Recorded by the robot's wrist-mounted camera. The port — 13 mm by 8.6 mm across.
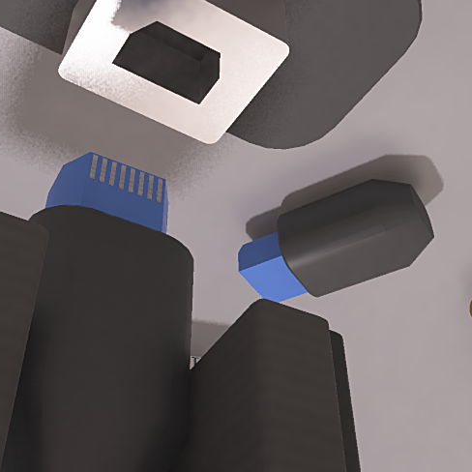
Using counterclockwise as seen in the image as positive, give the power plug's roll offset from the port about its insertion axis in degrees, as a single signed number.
4
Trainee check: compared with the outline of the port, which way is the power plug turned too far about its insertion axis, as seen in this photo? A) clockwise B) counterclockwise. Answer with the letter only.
B
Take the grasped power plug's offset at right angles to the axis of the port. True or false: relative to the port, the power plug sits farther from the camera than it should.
True
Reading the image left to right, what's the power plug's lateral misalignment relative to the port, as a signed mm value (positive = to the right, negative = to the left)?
-5.2 mm
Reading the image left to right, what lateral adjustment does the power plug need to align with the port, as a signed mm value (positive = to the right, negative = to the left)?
+5.2 mm
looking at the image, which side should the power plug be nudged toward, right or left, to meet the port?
right
